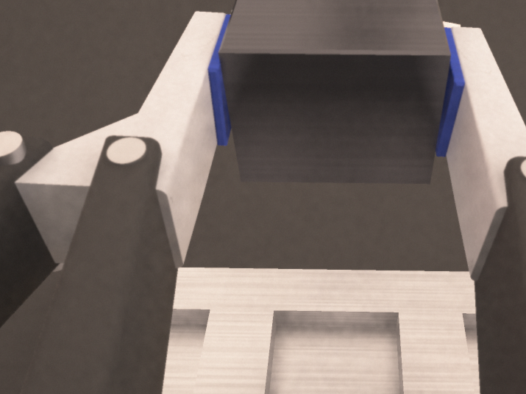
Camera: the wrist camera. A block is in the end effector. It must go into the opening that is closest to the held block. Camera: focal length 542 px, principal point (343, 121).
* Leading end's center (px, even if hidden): (336, 138)
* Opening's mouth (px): (335, 358)
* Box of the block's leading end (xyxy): [244, 100, 427, 183]
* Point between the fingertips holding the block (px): (336, 58)
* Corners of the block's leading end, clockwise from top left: (260, 100), (415, 102), (427, 183), (244, 181)
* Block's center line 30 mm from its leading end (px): (336, 14)
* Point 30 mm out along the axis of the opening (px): (334, 313)
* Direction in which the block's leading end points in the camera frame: [0.00, 0.75, 0.66]
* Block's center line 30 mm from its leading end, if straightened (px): (336, 18)
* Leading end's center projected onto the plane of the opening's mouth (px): (336, 330)

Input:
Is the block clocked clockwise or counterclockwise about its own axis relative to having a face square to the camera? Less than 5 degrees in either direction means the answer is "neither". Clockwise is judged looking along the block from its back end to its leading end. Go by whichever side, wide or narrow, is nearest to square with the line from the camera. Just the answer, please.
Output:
neither

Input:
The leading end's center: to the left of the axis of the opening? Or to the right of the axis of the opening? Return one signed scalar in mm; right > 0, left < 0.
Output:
1

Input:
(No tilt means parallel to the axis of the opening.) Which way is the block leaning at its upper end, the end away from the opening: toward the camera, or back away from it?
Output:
Back away from it

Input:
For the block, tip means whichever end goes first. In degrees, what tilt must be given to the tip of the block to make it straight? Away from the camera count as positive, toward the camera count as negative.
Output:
+3°

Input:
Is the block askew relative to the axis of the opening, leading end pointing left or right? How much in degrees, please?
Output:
0 degrees

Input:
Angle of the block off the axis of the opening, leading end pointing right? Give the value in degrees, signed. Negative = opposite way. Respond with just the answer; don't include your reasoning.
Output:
0

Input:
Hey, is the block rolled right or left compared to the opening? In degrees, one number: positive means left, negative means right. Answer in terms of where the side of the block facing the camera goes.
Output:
0

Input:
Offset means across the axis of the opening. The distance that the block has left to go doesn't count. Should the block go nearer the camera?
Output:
Yes

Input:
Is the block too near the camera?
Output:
No
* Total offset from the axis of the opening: 9 mm
